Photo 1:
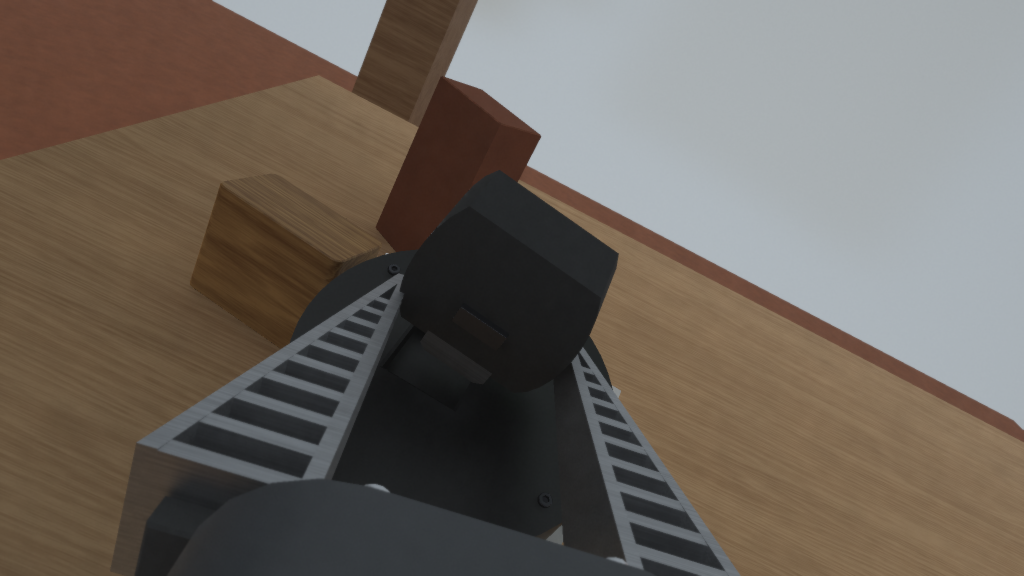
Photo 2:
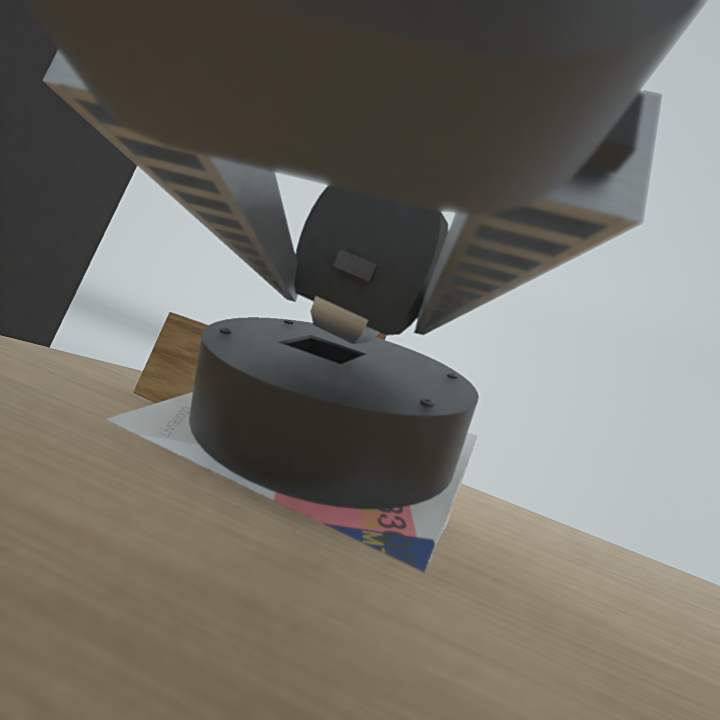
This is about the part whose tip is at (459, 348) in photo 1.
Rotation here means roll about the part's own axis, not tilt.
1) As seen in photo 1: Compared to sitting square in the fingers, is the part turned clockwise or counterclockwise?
clockwise
